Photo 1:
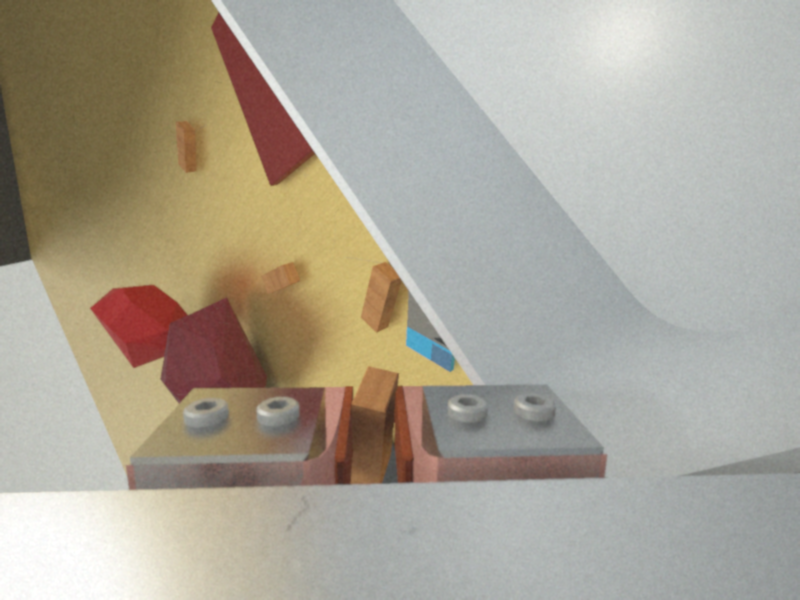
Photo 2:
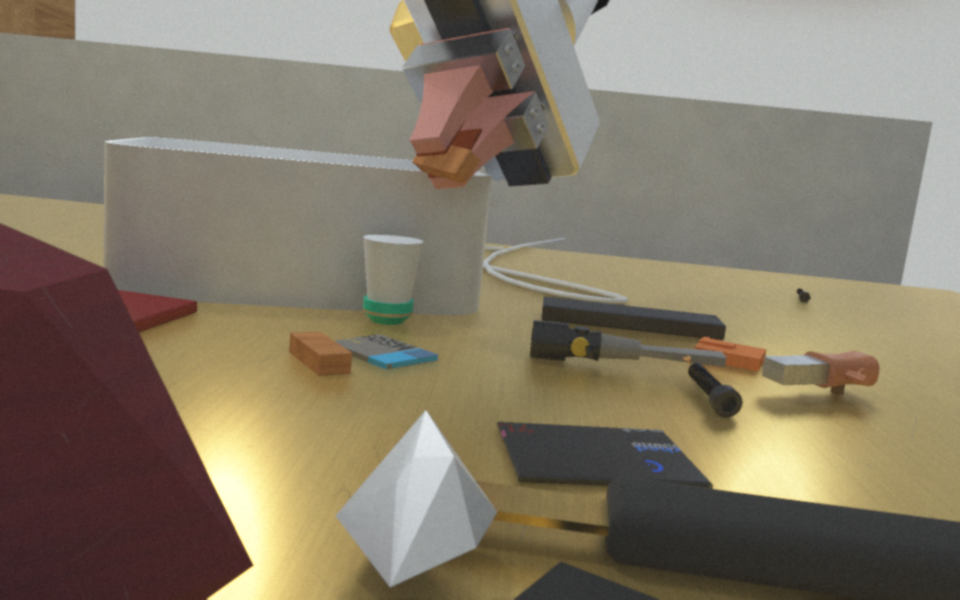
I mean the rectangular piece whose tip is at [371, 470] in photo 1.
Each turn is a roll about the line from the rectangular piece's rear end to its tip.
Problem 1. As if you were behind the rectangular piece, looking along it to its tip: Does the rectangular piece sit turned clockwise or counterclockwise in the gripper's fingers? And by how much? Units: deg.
Clockwise, 17 degrees
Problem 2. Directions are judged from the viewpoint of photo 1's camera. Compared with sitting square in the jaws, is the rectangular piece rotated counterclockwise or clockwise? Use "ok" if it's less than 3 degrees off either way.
Clockwise
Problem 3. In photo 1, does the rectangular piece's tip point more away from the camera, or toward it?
Away
